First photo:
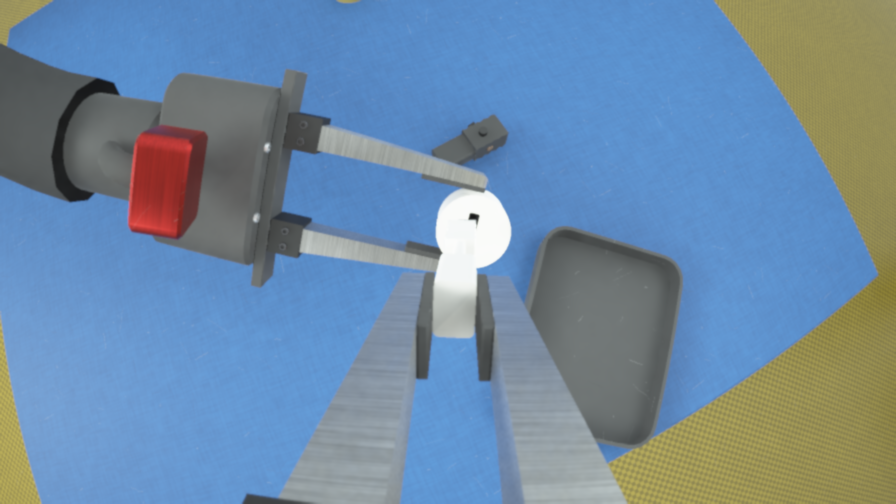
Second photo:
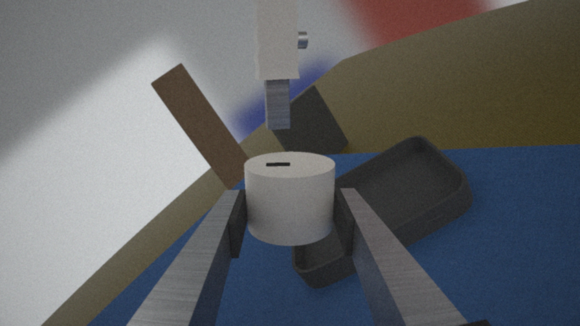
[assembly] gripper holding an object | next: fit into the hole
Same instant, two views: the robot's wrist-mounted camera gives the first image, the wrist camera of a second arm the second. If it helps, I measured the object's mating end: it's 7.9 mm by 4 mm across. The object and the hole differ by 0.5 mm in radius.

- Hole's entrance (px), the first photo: [472, 222]
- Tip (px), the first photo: [462, 228]
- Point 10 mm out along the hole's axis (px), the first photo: [473, 227]
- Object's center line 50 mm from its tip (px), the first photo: [459, 258]
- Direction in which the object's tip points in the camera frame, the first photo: [0.05, -0.25, 0.97]
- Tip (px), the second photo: [278, 128]
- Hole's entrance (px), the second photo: [278, 164]
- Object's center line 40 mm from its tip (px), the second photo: [274, 10]
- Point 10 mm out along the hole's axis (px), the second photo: [277, 137]
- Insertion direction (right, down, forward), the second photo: [0.01, 0.96, 0.28]
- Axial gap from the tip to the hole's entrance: 14.4 mm
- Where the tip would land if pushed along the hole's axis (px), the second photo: [278, 168]
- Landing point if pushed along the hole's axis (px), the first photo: [461, 220]
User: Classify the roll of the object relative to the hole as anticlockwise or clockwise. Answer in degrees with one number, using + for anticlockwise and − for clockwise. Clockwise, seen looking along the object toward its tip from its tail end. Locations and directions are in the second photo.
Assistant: 11.7
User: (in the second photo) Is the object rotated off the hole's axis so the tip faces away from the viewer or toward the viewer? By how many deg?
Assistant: Away, 2.5°
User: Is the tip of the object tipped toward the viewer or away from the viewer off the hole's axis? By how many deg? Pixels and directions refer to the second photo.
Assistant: Away, 2.5°
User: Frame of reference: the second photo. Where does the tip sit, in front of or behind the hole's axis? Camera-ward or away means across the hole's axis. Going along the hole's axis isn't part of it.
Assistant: In front
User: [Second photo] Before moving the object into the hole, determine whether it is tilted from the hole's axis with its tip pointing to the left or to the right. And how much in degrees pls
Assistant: Right, 0.9°
